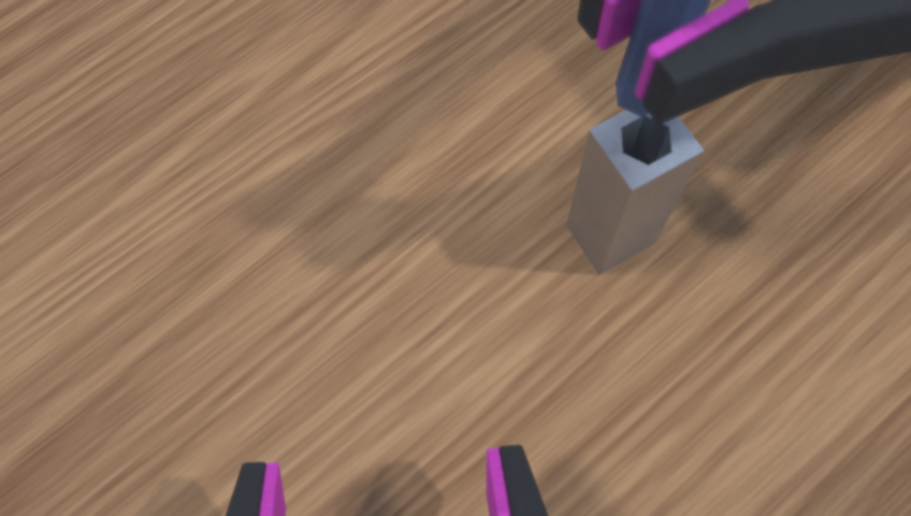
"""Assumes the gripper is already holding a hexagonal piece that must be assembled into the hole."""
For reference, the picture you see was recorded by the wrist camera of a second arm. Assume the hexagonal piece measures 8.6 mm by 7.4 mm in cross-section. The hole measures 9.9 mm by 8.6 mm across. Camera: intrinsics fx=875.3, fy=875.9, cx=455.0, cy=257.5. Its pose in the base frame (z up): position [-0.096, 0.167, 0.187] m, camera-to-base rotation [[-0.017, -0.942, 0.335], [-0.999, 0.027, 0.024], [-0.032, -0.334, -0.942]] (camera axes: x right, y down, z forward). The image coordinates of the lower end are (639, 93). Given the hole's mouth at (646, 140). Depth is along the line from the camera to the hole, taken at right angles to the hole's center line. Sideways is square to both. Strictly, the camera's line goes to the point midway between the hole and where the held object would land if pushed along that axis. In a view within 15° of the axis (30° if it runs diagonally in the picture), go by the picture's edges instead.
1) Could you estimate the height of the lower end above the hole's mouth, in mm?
15.2 mm

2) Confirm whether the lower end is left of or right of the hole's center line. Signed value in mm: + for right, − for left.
-3.7

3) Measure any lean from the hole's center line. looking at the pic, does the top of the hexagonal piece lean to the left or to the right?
right

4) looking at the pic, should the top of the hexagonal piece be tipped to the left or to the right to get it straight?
left

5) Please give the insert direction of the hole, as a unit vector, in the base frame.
[0.00, 0.00, -1.00]

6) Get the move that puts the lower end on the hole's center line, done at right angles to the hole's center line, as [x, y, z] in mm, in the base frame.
[-0.6, -3.7, 0.0]

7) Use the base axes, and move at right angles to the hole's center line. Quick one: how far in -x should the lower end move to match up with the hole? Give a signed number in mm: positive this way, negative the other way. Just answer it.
0.6

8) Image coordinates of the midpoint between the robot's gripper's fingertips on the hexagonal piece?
(623, 49)

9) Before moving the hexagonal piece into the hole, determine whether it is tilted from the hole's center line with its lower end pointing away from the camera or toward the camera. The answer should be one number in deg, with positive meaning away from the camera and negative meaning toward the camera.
1

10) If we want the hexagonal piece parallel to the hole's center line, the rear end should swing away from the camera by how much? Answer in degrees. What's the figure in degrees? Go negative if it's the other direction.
1

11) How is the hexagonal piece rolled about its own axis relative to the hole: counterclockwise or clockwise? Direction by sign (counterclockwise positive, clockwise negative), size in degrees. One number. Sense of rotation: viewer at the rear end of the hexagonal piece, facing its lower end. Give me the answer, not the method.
2

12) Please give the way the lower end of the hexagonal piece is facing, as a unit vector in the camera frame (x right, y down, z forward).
[0.01, 0.30, 0.95]

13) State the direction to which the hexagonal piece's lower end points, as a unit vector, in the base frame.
[0.03, 0.02, -1.00]

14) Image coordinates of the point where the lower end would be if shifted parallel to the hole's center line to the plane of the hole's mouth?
(625, 137)

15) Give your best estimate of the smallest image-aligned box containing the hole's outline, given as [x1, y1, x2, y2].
[621, 116, 671, 163]

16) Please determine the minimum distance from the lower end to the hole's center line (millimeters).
3.7 mm
